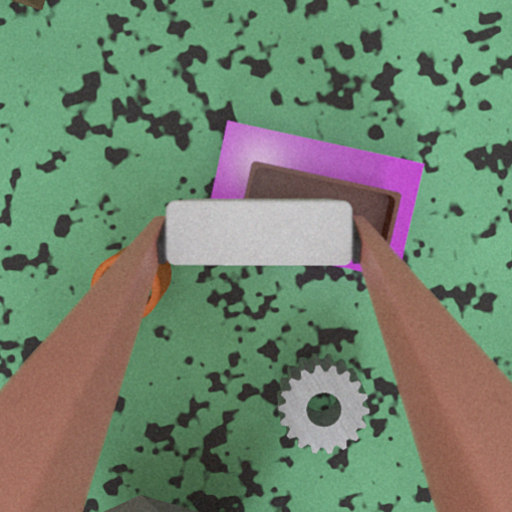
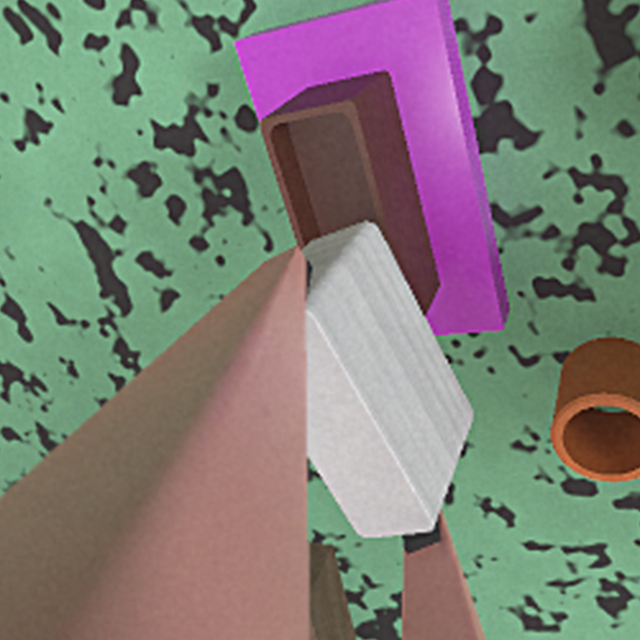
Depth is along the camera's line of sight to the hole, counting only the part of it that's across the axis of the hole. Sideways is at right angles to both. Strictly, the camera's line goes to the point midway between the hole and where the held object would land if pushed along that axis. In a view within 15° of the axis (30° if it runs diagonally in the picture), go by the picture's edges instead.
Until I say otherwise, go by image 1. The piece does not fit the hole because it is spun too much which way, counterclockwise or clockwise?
counterclockwise
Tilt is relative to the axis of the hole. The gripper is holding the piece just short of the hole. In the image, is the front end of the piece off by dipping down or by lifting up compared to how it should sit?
down
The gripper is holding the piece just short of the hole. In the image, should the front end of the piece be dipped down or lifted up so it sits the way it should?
up
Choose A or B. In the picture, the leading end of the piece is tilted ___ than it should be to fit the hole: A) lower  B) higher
A
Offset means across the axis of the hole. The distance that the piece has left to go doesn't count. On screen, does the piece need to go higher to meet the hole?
Yes
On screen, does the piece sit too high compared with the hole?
No
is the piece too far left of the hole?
yes
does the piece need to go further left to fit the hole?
no
